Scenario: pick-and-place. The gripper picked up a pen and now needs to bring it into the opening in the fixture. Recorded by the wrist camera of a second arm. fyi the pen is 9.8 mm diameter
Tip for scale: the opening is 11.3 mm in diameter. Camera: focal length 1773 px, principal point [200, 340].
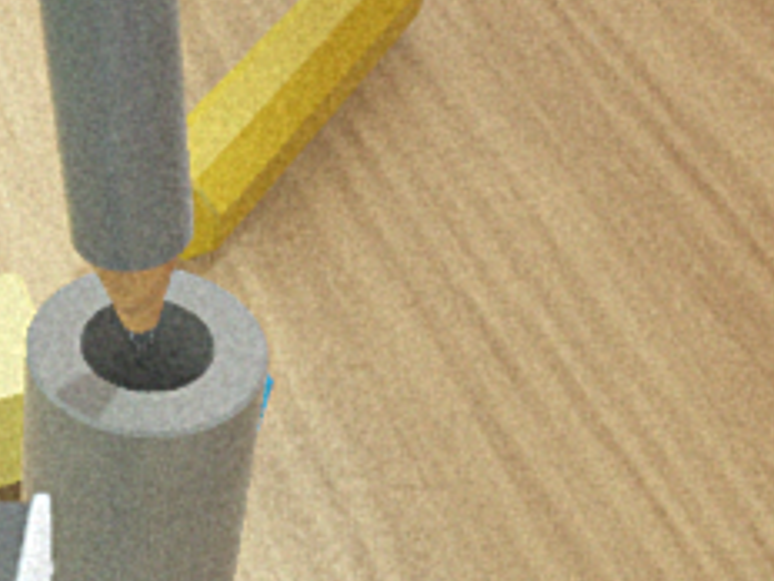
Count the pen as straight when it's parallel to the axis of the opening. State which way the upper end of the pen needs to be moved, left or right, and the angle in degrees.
Right, 7 degrees

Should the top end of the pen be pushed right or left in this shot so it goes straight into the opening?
Right.

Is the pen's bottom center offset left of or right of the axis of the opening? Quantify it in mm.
Left, 0.4 mm
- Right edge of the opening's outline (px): [215, 350]
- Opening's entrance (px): [147, 344]

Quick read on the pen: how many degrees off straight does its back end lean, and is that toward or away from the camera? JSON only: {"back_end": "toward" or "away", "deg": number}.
{"back_end": "toward", "deg": 2}

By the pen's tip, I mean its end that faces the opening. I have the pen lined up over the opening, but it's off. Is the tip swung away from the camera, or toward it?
Away from the camera.
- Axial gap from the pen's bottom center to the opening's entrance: 0.2 mm
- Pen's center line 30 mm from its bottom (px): [113, 50]
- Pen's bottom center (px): [143, 347]
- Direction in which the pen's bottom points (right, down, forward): [0.05, 0.70, 0.71]

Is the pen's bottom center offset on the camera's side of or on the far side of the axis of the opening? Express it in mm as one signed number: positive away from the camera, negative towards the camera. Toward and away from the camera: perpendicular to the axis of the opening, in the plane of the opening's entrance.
-0.6
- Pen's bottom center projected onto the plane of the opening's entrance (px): [142, 349]
